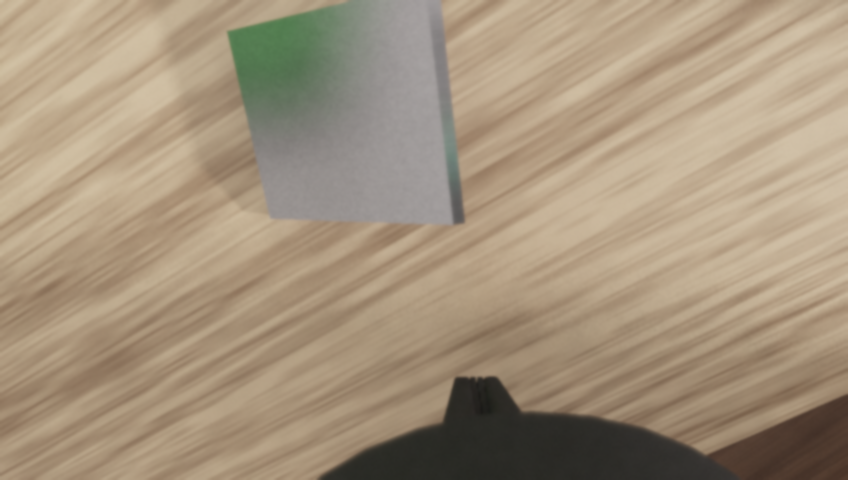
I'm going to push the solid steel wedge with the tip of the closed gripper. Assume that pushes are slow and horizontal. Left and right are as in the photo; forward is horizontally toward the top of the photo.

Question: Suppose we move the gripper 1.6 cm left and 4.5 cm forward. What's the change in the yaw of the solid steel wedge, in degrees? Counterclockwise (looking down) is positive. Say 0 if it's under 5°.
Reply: 0
